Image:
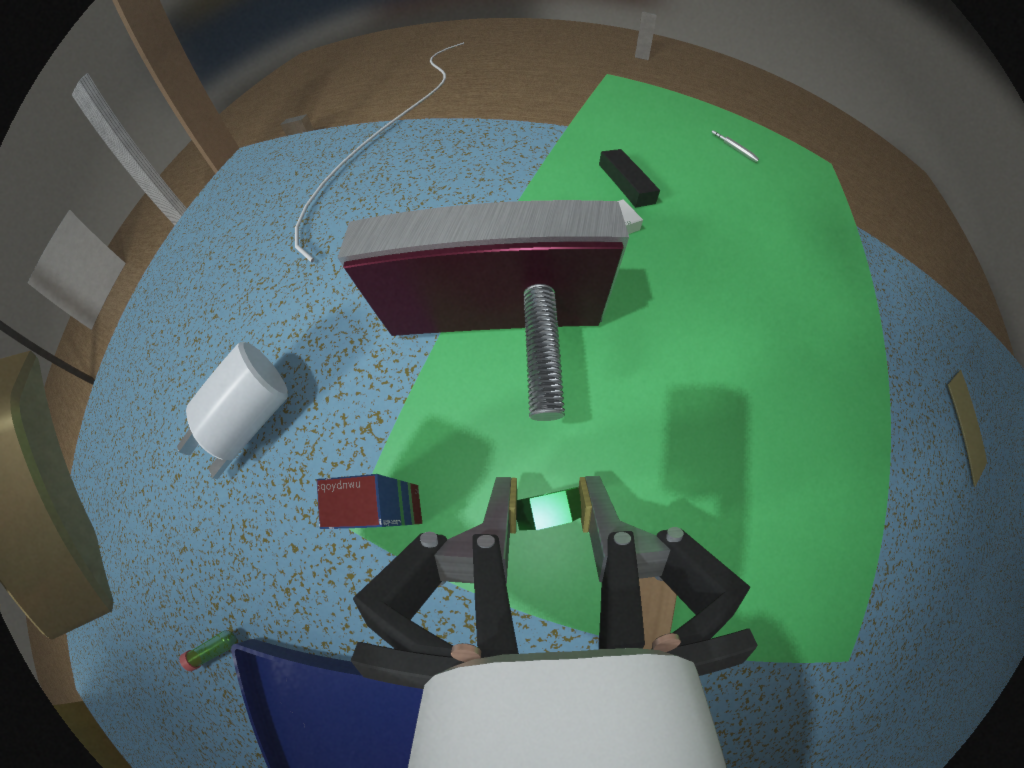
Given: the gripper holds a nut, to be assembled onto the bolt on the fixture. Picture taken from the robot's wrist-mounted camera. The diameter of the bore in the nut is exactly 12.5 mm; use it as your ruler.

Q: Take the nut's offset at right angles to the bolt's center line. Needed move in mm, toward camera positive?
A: 9 mm
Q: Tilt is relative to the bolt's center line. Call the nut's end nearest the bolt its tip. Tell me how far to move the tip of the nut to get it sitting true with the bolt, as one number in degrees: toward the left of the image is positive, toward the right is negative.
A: -9.6°
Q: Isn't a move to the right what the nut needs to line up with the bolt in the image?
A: Yes
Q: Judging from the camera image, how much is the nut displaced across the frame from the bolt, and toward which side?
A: 2 mm toward the left
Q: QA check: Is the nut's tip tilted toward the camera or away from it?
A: The tip is tilted 3.0° toward the camera.
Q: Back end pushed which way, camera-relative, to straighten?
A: Toward the camera.
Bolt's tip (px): (547, 416)
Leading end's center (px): (545, 494)
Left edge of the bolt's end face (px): (529, 417)
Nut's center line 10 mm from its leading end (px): (552, 522)
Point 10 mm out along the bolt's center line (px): (548, 447)
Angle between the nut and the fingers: 53.5 degrees
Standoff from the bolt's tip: 24 mm
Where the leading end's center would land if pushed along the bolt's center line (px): (542, 423)
